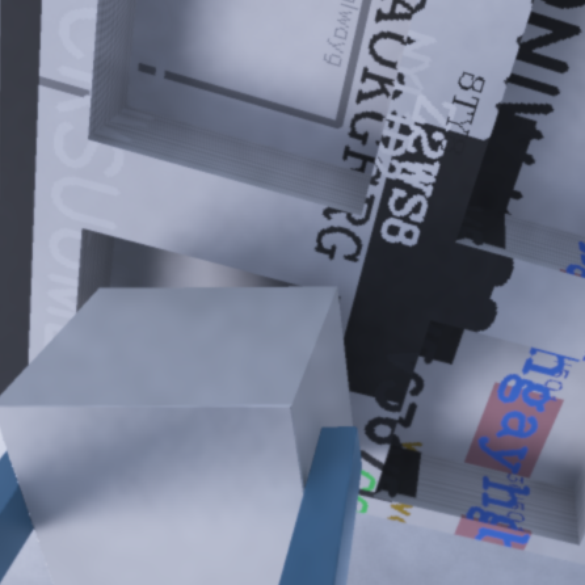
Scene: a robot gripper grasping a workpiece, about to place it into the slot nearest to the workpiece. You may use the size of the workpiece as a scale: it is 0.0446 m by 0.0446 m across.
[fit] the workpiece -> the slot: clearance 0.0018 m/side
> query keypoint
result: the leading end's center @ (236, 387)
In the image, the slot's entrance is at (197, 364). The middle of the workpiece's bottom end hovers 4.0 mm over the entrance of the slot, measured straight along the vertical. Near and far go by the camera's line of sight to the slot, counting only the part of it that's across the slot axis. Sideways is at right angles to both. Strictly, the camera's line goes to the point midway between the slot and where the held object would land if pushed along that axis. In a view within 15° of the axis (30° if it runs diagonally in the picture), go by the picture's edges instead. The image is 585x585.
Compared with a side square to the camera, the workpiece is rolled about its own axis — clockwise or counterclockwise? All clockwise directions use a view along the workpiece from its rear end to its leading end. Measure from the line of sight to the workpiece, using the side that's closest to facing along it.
counterclockwise

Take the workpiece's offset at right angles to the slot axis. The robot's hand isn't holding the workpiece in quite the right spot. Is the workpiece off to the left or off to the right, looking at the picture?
It's off to the right.

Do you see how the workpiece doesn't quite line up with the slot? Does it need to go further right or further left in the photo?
It needs to go further left.

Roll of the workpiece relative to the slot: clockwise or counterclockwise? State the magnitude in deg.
counterclockwise, 18°

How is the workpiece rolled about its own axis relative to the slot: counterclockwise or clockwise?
counterclockwise

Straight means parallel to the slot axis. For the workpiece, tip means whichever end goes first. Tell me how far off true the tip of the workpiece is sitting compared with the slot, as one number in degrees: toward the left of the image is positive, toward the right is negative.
-2°

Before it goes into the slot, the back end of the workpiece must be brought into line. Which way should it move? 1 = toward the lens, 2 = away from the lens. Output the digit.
2

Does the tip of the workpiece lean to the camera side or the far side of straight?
It leans to the far side, by 3°.
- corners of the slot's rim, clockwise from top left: (81, 227), (340, 296), (294, 478), (68, 425)
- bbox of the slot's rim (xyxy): [68, 227, 340, 478]
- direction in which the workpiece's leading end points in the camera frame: [0.03, -0.47, 0.88]
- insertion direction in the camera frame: [0.02, -0.52, 0.85]
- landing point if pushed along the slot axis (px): (241, 375)
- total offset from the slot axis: 8.9 mm
